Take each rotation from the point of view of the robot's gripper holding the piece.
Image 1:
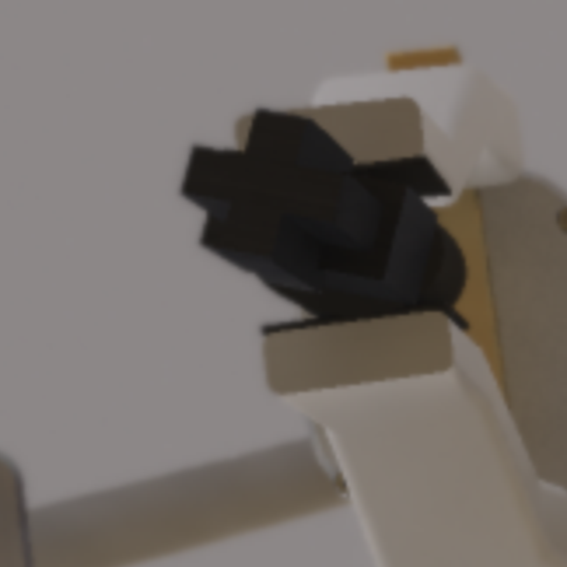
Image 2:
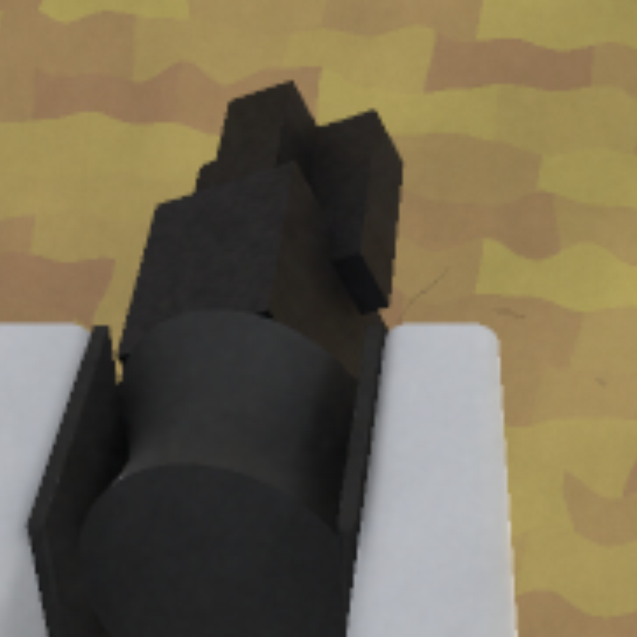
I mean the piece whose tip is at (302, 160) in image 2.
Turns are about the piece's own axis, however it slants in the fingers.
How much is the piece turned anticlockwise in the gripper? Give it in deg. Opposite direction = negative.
20
